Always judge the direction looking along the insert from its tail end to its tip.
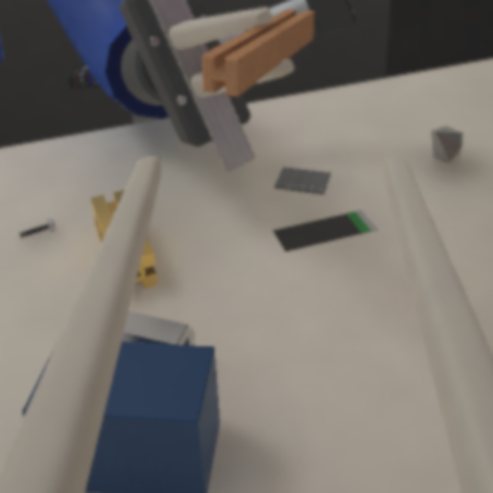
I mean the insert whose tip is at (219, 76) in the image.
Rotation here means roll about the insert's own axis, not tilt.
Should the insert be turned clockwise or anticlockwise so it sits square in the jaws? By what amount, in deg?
26° clockwise
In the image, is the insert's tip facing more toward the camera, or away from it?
toward
